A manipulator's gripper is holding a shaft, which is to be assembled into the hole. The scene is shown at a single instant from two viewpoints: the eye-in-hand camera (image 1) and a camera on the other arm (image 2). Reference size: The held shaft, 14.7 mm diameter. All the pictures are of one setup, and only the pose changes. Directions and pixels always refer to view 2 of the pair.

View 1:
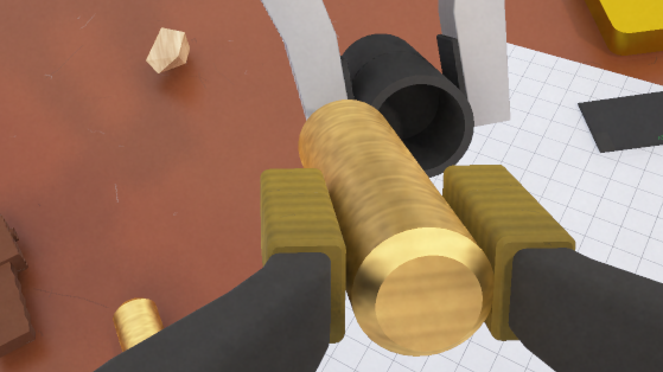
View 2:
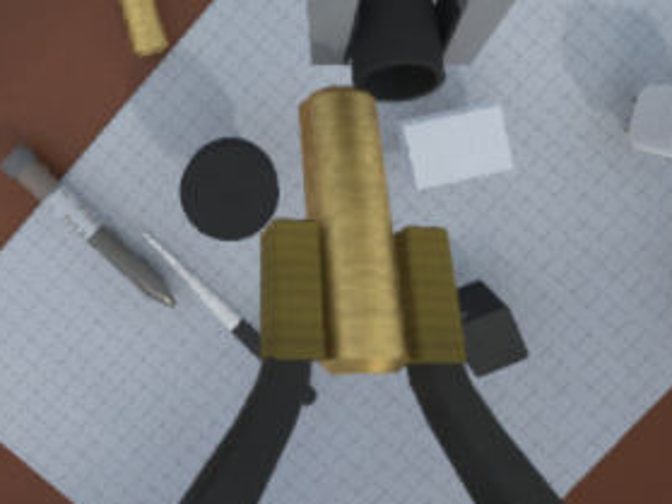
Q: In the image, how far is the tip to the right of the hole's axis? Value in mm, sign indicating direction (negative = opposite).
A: -12.1
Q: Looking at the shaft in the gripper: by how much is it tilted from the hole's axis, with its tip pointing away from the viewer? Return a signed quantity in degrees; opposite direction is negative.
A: -2
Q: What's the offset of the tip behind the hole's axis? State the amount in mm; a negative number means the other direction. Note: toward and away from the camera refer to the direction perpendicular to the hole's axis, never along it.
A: -4.8
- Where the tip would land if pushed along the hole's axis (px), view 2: (334, 77)
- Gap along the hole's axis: 4.3 mm

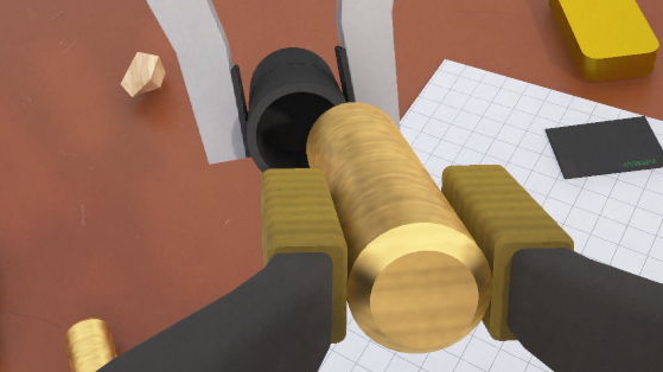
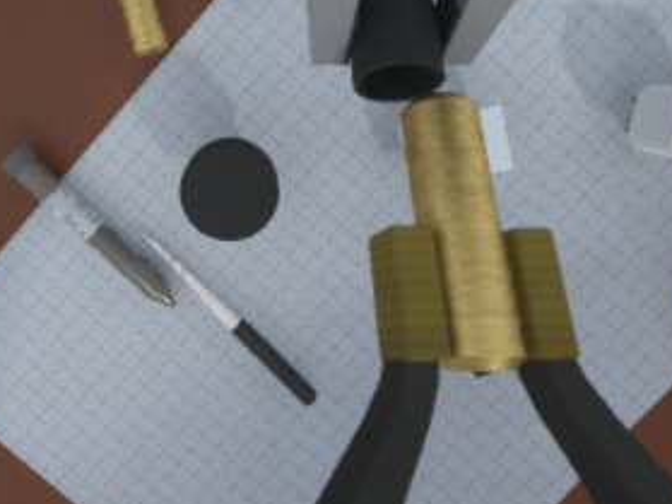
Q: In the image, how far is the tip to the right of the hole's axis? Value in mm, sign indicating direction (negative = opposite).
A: +6.7
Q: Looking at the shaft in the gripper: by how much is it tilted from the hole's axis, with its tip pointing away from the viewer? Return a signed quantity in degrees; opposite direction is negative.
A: -3
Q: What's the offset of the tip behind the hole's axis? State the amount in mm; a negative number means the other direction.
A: +3.8
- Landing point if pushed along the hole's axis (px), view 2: (434, 86)
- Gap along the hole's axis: 3.5 mm

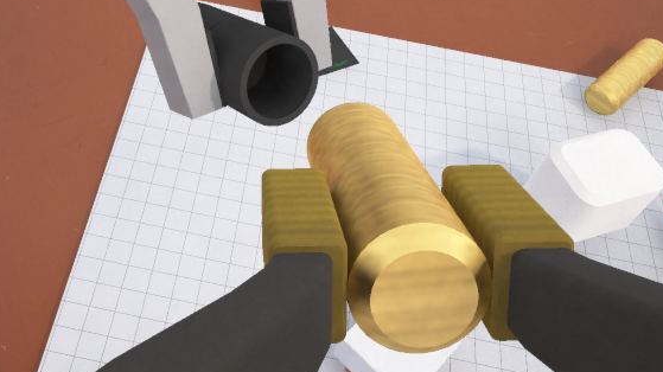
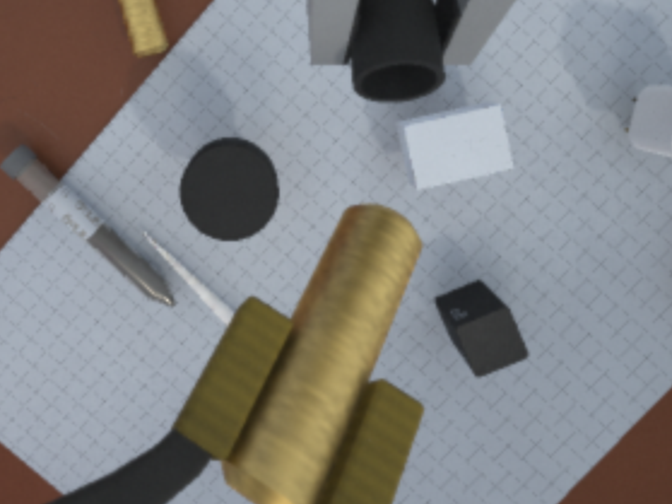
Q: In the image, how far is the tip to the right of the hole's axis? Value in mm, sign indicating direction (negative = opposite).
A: -5.1
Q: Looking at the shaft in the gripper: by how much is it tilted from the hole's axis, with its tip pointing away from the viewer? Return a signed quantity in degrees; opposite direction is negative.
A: +17
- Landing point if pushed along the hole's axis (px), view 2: (371, 85)
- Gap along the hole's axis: 27.7 mm

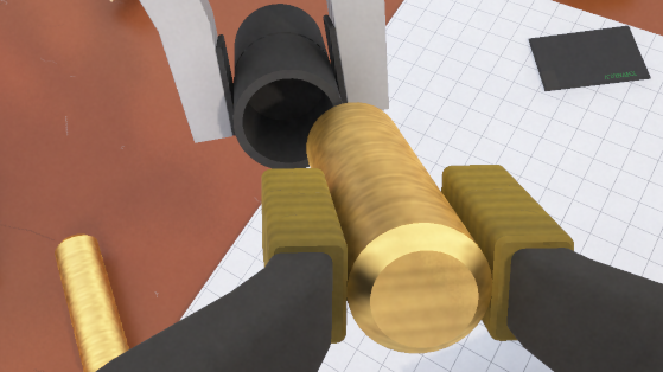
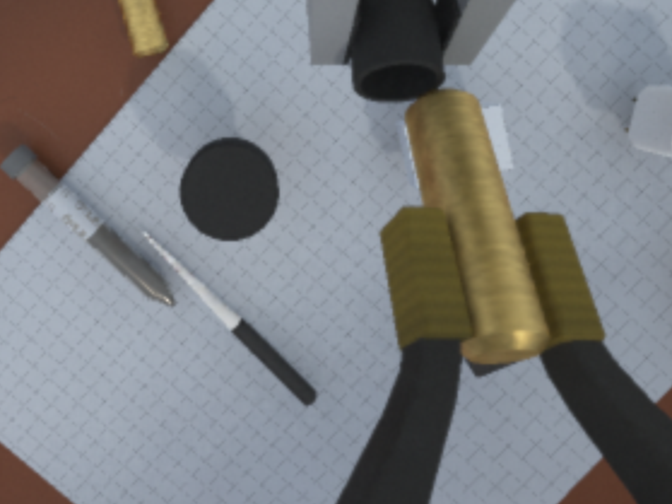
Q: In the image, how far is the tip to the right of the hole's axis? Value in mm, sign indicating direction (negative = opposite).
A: +7.3
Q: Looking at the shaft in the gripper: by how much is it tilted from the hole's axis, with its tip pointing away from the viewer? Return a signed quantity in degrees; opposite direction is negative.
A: +7
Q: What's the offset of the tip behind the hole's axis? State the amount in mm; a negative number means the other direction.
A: +7.2
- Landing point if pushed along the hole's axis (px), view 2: (437, 93)
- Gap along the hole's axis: 2.2 mm

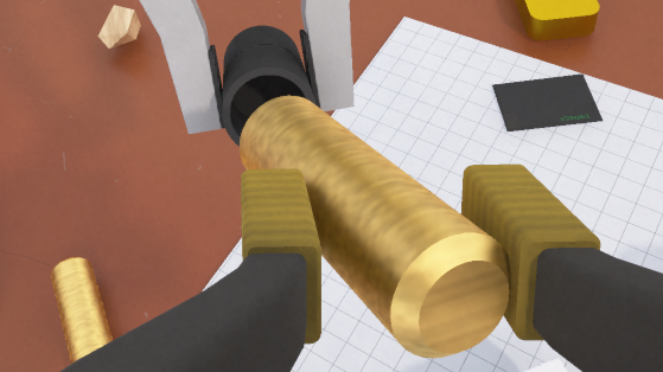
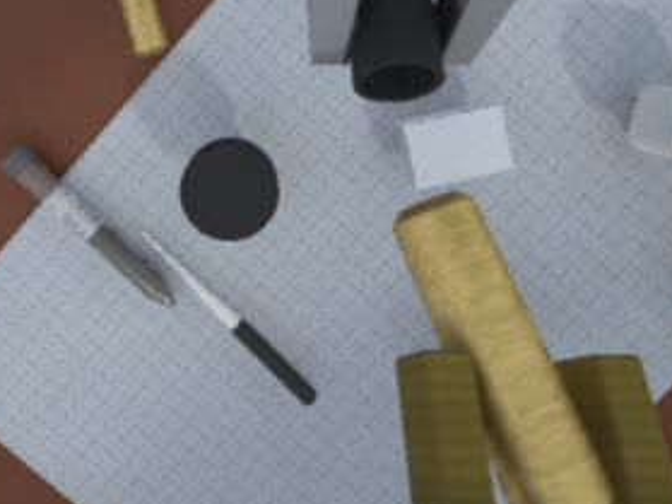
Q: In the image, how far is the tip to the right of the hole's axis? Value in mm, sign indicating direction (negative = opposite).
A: +2.4
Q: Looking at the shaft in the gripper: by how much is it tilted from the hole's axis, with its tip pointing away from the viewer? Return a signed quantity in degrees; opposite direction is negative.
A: -11
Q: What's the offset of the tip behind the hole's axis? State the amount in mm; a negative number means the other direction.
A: -4.3
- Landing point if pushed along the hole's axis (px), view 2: (409, 71)
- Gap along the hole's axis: 25.8 mm
